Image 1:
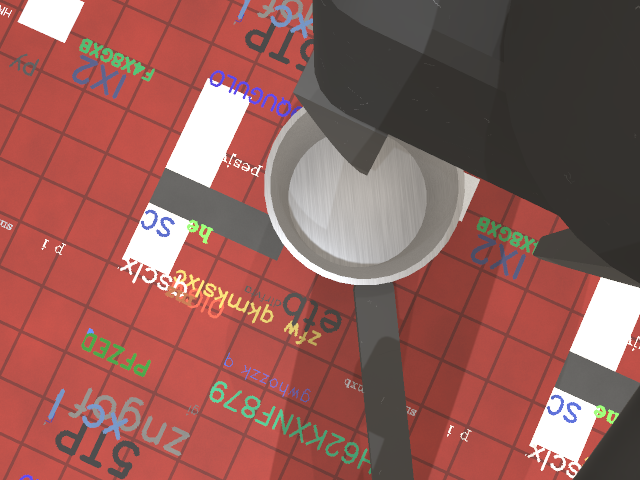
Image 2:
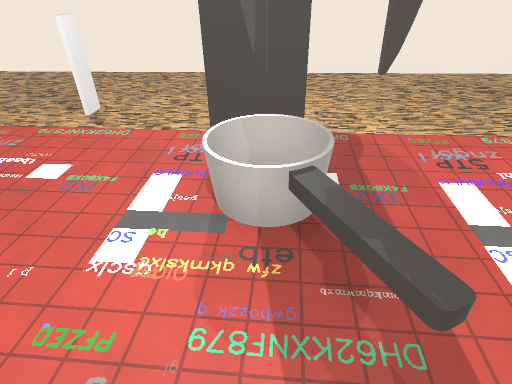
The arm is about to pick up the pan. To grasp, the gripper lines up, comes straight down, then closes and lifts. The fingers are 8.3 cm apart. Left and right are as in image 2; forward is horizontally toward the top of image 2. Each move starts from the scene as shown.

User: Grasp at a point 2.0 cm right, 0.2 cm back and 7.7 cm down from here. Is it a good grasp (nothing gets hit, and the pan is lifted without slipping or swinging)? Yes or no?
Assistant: Yes

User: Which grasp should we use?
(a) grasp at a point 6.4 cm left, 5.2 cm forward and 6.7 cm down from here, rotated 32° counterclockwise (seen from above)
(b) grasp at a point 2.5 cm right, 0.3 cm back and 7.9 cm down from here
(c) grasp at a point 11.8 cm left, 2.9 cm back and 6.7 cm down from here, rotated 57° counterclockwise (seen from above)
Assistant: (b)

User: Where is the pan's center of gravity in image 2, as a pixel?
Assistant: (273, 177)

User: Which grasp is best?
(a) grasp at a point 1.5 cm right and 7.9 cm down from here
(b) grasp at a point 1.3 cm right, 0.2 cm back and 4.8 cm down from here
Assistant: (a)

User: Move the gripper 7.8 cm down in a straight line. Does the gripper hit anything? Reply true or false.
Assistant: false

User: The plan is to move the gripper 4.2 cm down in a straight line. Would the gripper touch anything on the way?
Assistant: No.

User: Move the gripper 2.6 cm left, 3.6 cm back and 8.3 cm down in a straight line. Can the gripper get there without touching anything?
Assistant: No
